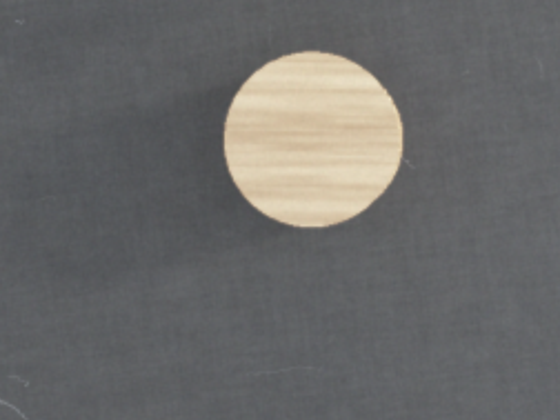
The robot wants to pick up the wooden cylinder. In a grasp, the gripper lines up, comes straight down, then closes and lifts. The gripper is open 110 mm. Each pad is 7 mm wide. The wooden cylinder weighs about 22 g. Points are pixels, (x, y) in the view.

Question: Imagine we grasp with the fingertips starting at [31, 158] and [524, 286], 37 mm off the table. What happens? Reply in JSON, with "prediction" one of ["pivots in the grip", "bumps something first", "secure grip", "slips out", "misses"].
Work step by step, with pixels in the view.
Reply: Way in: clear.
Between the pads: nothing. They close 5 mm short of it.
Answer: {"prediction": "misses"}
